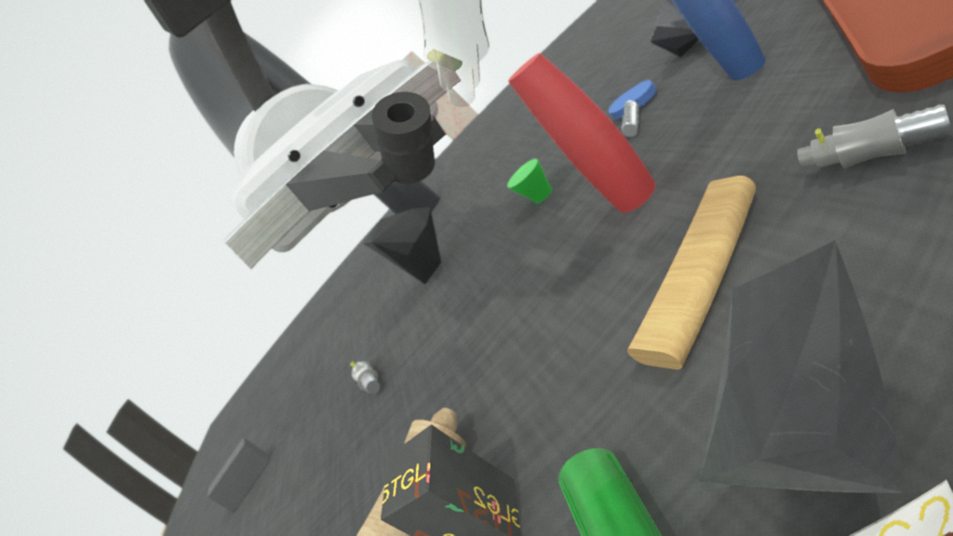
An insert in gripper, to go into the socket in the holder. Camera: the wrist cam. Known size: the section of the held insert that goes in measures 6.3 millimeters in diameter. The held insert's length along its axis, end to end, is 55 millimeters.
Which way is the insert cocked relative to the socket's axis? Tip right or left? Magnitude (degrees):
Right, 4°
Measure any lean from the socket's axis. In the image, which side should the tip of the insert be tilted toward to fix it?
Left
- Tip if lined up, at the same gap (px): (396, 85)
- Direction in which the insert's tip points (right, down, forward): [0.06, 0.40, 0.91]
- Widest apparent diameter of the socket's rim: 28 px
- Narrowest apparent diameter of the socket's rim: 19 px
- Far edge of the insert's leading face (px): (460, 89)
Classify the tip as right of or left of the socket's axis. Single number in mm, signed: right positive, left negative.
15.5
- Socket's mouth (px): (400, 111)
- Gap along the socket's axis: 9.5 mm
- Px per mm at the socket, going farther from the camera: 2.7
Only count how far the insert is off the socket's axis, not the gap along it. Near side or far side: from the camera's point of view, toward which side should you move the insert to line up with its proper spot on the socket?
Far side
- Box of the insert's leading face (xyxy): [448, 89, 475, 107]
